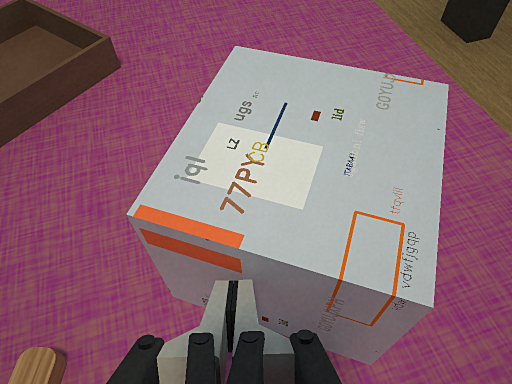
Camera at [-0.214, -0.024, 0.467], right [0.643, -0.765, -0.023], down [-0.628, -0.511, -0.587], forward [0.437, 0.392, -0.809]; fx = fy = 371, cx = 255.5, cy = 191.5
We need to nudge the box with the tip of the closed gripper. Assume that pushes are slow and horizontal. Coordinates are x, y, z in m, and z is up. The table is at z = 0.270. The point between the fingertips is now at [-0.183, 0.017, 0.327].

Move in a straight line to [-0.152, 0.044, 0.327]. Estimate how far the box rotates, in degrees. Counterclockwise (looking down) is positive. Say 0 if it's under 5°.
-16

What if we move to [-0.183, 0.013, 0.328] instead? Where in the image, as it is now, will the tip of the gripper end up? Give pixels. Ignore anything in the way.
[241, 304]

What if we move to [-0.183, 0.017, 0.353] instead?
[229, 272]

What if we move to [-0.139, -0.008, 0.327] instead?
[353, 256]

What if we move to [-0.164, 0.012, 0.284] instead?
[273, 307]

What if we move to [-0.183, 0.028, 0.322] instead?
[215, 287]

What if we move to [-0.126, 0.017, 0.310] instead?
[315, 224]
